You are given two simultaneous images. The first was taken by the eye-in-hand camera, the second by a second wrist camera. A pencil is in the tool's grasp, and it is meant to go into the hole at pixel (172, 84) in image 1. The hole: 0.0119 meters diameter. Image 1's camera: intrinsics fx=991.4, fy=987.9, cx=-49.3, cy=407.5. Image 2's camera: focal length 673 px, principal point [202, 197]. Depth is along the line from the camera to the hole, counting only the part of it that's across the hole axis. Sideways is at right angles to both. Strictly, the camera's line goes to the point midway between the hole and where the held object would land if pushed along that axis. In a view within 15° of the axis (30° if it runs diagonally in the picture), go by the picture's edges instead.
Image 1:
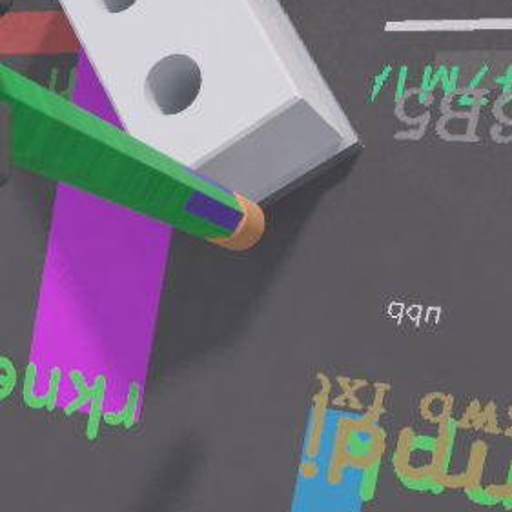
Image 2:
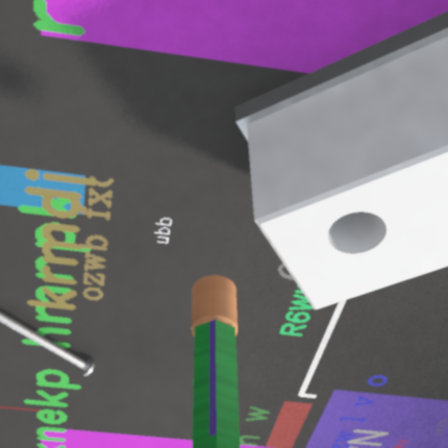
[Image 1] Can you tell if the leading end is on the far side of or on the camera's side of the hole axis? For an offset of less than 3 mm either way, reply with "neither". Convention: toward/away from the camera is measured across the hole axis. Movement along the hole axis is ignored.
Camera's side
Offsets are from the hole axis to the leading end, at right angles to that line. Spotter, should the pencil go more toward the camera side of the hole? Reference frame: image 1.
No
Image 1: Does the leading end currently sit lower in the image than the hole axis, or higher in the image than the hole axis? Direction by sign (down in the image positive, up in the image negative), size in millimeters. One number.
15
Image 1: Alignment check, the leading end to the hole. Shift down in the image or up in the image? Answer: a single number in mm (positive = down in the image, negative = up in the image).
-15
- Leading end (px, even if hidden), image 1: [241, 225]
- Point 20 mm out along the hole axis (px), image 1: [130, 54]
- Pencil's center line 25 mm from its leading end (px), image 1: [194, 203]
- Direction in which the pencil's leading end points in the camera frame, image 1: [0.55, -0.01, 0.83]
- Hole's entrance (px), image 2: [357, 233]
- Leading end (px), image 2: [214, 286]
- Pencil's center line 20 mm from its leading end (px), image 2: [214, 364]
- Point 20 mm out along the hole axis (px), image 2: [375, 310]
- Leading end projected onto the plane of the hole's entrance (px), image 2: [214, 282]
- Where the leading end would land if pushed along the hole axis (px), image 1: [243, 226]
